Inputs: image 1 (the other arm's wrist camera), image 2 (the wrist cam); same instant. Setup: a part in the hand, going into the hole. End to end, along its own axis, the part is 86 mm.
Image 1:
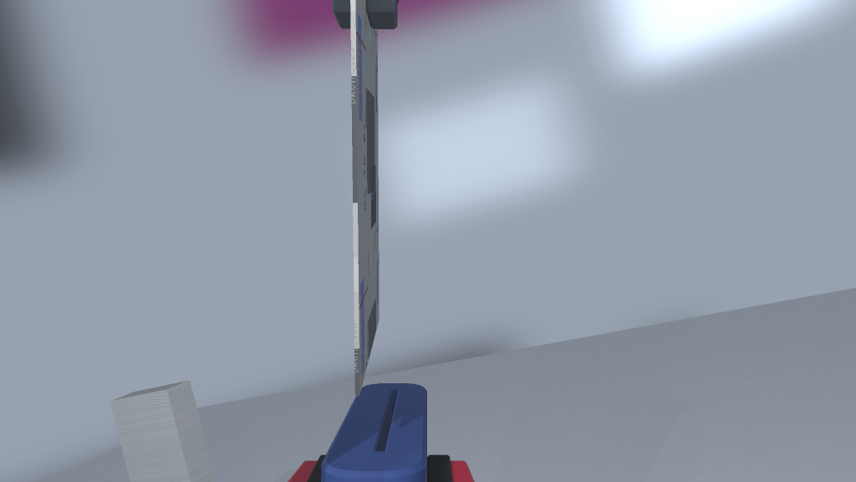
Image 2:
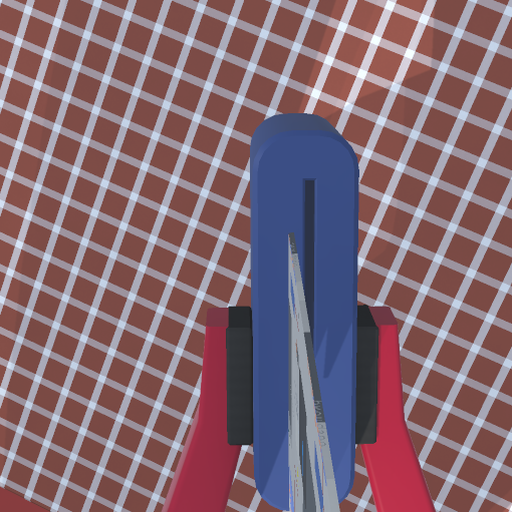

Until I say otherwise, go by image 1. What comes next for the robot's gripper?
Swing the part's tail end 10° away from the camera, pivoting on its tip. Shift the part 4.7 mm right and 4.3 mm away from the camera. Then slide it straight in.
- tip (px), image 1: (369, 350)
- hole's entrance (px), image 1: (388, 414)
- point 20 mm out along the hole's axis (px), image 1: (389, 331)
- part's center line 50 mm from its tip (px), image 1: (367, 134)
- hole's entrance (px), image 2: (309, 322)
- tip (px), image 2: (291, 374)
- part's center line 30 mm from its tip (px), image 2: (302, 472)
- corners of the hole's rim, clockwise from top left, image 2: (305, 183), (314, 183), (313, 453), (304, 453)
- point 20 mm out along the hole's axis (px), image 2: (317, 355)
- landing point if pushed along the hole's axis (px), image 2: (286, 345)
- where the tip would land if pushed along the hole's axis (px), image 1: (369, 419)
